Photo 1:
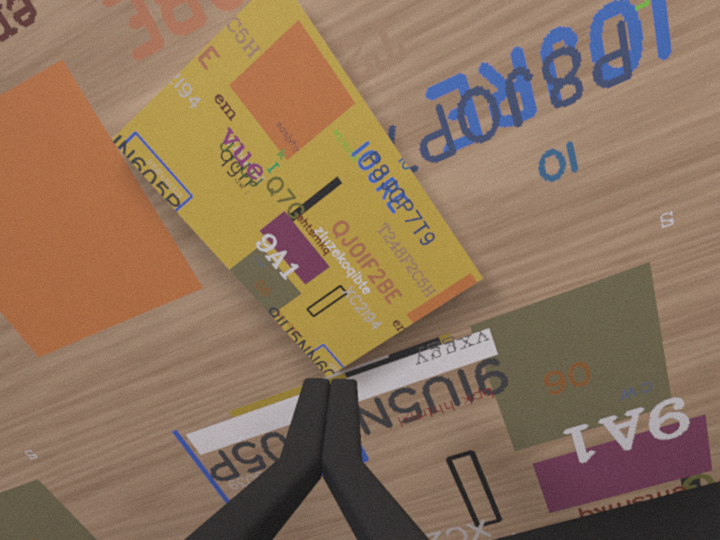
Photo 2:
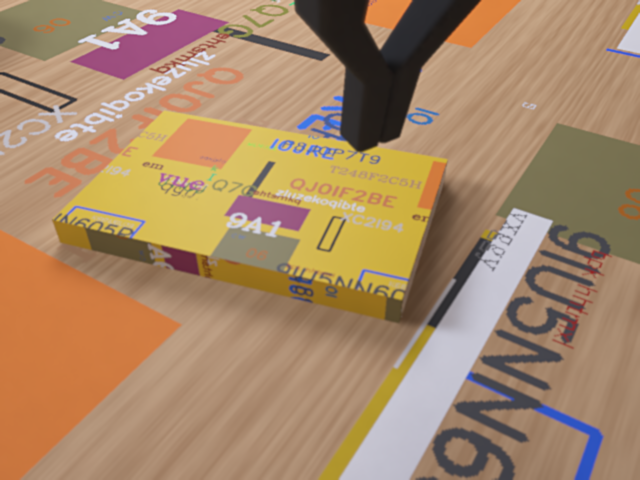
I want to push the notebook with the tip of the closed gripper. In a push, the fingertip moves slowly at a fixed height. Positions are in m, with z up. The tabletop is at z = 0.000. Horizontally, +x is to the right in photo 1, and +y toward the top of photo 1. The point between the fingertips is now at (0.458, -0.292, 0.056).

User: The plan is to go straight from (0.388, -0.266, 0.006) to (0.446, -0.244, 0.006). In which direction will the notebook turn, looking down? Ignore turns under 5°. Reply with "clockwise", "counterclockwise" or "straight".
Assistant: straight
